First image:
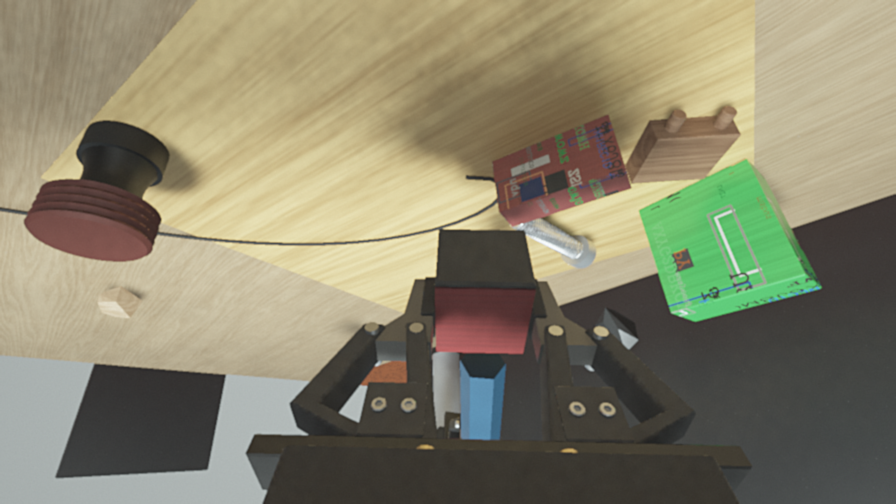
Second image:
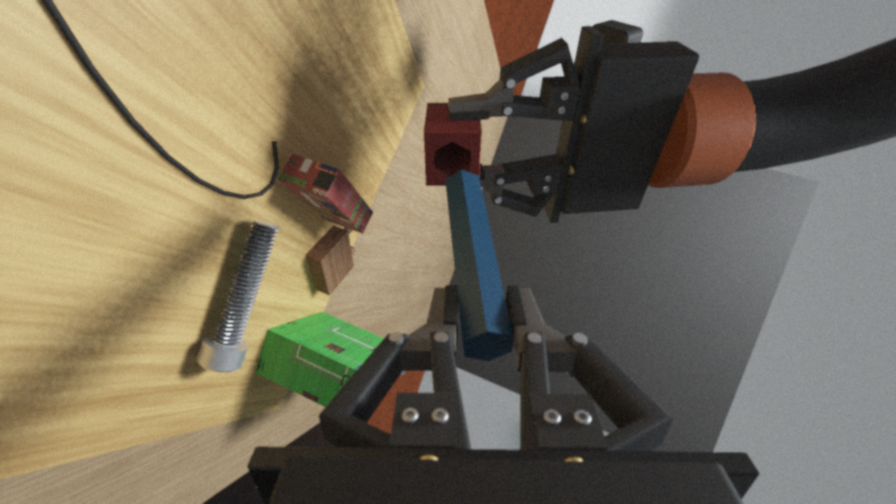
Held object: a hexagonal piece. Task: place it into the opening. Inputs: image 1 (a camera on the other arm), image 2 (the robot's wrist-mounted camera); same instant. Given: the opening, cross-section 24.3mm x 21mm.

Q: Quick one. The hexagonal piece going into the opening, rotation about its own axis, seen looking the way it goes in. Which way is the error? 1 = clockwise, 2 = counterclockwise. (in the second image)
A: 2
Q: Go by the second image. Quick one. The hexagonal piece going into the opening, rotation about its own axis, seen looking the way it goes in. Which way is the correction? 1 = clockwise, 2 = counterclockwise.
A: 1
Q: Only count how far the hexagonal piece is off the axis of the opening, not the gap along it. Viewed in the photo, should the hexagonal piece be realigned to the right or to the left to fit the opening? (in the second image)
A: Left
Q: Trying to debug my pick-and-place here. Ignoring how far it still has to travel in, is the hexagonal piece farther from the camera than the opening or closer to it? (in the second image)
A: Farther
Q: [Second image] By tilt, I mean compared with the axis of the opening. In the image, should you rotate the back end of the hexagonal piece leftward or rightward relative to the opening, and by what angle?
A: Leftward, 5°
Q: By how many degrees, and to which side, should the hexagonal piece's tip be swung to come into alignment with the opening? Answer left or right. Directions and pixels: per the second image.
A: 5 degrees, right
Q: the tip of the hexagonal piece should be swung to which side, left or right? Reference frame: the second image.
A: right
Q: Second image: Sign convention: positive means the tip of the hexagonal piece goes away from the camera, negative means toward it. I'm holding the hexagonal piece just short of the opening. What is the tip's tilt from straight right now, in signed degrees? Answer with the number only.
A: -2
